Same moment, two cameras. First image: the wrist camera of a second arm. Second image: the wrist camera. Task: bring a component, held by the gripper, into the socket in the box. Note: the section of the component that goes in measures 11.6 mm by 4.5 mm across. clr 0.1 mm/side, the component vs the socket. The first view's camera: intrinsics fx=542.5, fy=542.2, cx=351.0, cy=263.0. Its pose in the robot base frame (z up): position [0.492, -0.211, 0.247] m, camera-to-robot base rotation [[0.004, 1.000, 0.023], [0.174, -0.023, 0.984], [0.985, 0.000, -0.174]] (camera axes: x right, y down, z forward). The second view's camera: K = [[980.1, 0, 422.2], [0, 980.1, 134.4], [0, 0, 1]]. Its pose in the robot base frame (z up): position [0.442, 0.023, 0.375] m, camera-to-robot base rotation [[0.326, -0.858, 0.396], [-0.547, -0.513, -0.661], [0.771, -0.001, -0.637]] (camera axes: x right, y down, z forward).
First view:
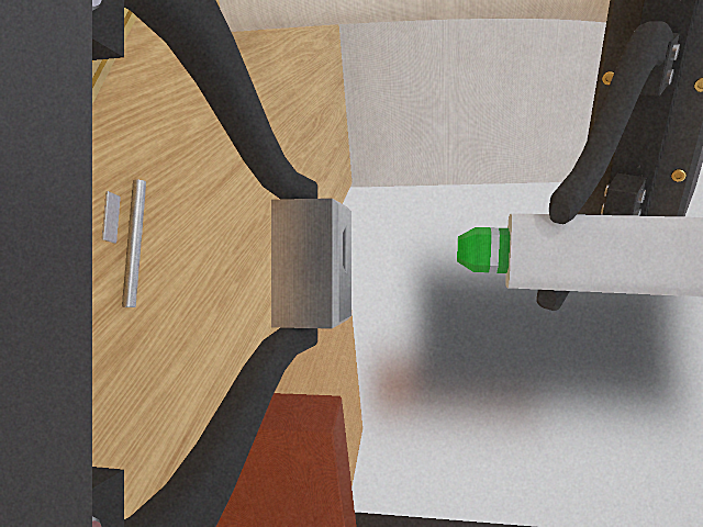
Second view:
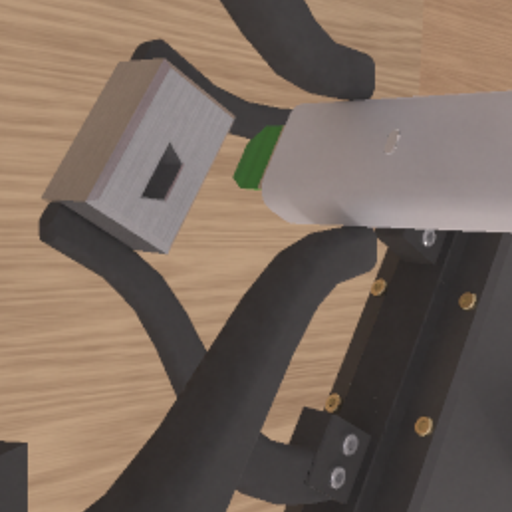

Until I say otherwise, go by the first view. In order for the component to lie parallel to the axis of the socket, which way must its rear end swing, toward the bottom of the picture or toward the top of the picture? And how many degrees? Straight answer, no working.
Up, 2°

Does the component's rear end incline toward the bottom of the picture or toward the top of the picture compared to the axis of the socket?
Down

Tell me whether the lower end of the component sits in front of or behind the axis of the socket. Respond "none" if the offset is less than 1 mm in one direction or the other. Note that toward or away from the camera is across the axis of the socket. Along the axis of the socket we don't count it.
Behind

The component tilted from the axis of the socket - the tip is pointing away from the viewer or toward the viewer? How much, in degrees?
Away, 1°

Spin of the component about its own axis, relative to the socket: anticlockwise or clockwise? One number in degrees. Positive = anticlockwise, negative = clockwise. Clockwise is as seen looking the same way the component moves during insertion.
1
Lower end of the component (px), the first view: [457, 249]
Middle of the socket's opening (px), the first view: [344, 249]
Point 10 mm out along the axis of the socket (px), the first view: [384, 249]
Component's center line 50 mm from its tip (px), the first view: [672, 256]
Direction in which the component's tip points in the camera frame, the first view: [-0.98, -0.04, 0.19]
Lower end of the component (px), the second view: [244, 163]
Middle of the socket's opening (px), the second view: [165, 175]
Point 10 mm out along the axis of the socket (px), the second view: [199, 177]
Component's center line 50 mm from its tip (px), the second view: [499, 161]
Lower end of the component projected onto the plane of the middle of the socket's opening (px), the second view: [144, 161]
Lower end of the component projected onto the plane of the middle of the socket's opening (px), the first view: [348, 249]

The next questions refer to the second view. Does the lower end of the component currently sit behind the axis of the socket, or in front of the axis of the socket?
In front

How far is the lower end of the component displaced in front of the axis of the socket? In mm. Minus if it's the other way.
5
